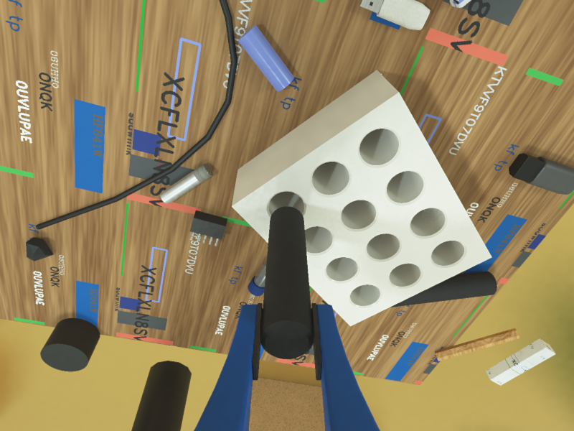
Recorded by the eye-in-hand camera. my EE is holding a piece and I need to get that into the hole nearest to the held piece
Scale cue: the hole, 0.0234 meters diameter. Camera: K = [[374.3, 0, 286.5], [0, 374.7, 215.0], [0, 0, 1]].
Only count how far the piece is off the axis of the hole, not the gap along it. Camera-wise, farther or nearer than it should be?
Farther
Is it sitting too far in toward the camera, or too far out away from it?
Too far out away from it
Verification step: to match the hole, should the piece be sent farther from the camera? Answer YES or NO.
NO
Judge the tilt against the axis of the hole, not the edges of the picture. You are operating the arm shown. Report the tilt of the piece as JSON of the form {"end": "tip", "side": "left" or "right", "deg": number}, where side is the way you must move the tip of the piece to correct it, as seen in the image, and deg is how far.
{"end": "tip", "side": "left", "deg": 2}
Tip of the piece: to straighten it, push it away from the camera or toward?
Toward
